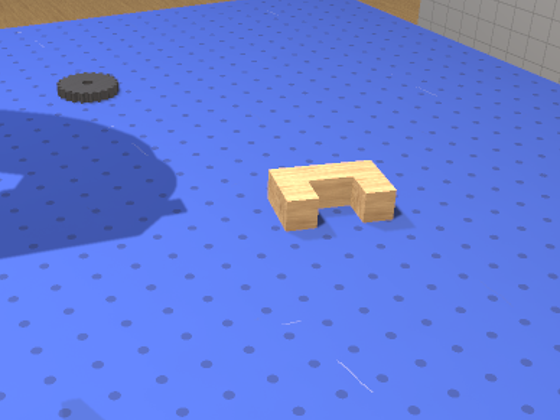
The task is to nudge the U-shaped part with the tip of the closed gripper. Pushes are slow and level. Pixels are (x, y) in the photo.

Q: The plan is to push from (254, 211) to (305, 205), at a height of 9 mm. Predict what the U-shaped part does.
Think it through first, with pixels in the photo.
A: In the photo, it goes mostly right.
The center of mass is at (328, 192).
The push's line passes below the center of mass.
Pushing right, below the center of mass, turns it counterclockwise.
Answer: It slides, and turns counterclockwise by about 10° (seen from above).
